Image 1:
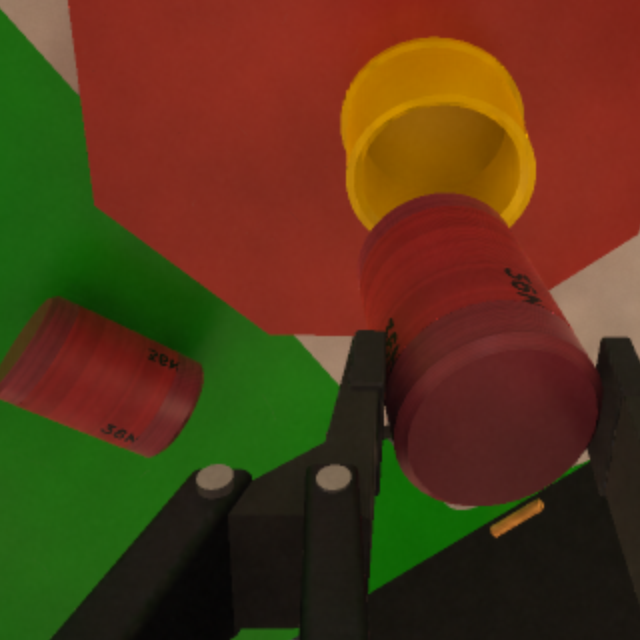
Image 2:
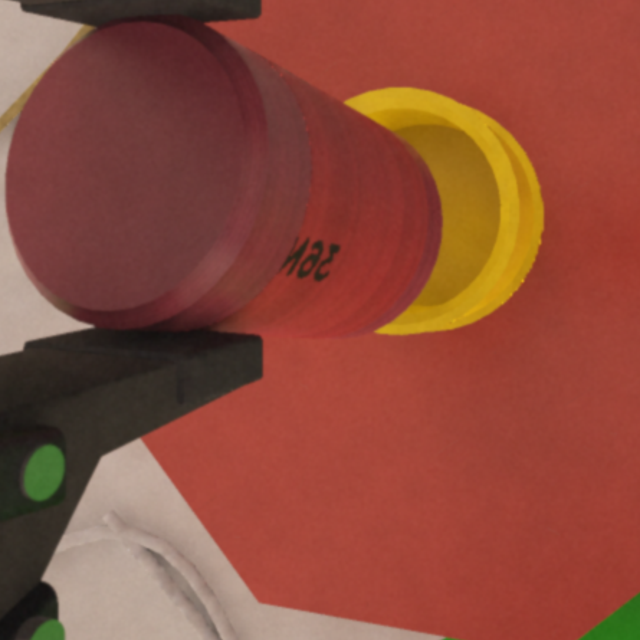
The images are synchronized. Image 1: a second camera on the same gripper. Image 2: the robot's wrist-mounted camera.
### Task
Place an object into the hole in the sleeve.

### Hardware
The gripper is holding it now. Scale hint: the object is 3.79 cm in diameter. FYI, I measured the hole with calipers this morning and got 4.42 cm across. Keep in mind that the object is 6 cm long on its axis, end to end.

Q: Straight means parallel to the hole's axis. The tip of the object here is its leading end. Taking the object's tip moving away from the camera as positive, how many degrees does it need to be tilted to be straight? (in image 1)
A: -8°
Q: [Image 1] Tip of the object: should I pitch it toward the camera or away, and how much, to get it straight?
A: Toward, 8°
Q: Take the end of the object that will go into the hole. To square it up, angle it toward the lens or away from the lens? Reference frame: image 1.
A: Toward the lens
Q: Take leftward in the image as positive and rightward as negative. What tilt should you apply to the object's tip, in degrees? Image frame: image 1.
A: -8°
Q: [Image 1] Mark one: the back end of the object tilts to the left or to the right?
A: right
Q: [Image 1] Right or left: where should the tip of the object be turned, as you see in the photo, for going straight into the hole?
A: right
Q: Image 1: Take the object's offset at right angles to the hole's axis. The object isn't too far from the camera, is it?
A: No, it isn't.
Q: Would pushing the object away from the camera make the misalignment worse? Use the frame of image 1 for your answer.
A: No
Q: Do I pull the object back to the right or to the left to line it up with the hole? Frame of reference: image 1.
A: right
